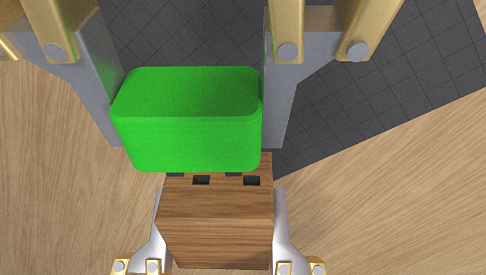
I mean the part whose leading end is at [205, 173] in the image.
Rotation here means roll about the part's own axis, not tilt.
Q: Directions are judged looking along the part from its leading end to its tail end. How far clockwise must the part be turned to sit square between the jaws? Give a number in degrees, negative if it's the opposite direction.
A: -1.1
